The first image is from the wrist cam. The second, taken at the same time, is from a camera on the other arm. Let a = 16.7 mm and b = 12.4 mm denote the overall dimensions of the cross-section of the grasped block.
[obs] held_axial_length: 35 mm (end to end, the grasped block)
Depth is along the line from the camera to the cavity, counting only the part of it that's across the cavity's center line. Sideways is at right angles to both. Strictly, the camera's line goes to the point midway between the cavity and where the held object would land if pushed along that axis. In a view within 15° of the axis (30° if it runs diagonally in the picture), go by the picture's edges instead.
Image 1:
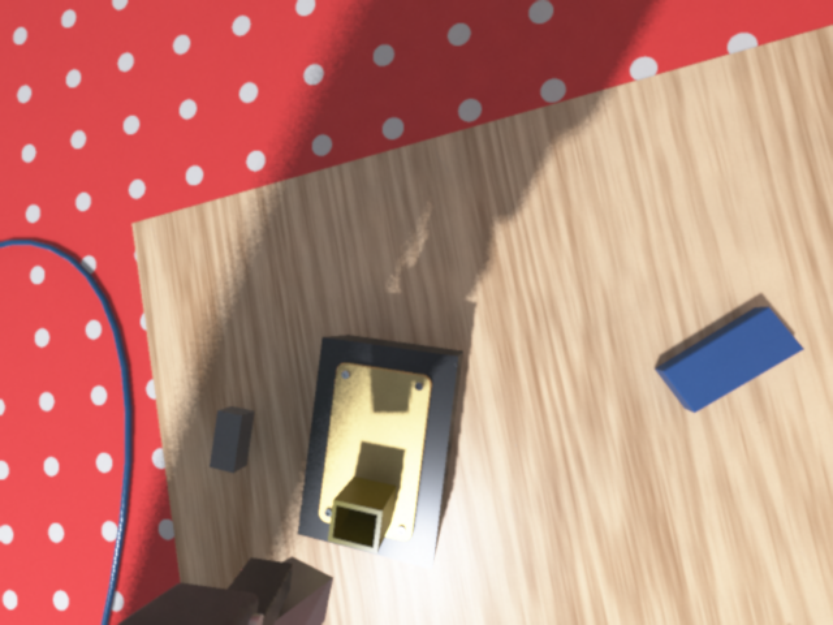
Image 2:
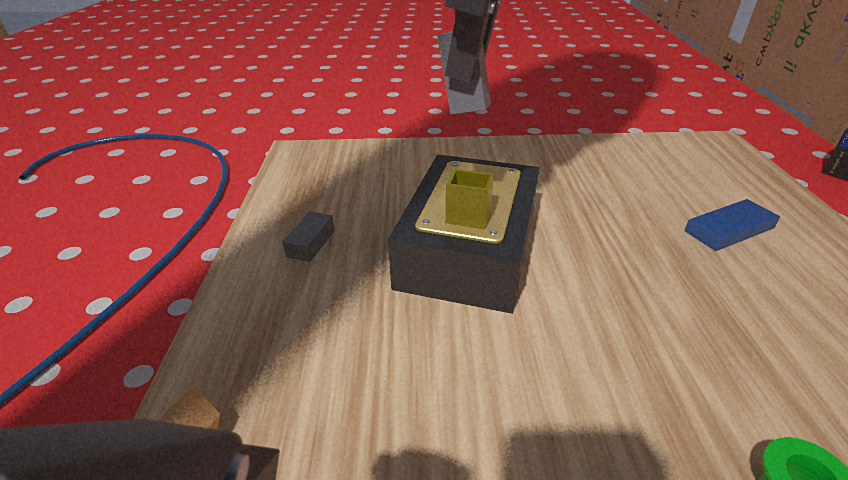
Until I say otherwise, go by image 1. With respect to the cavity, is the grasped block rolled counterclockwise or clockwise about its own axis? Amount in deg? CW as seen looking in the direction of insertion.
clockwise, 1°
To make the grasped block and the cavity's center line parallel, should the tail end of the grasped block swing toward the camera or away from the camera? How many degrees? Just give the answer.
away, 2°
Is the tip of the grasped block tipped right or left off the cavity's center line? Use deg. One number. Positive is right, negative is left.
16
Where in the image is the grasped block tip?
(308, 587)
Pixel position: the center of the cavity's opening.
(354, 526)
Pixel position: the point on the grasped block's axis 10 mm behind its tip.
(285, 603)
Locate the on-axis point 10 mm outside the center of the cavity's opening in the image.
(345, 540)
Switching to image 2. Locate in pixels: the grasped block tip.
(471, 109)
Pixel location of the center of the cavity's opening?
(470, 179)
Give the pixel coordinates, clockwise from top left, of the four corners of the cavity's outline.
(456, 170), (489, 175), (485, 188), (450, 183)
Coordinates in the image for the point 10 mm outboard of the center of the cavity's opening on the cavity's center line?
(471, 161)
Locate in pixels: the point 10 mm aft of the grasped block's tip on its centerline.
(467, 87)
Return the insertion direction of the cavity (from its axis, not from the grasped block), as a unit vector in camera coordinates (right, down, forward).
[0.01, 0.79, 0.61]
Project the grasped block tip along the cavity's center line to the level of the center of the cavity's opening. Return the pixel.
(467, 178)
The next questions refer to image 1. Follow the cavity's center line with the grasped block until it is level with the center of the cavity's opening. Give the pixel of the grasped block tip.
(351, 523)
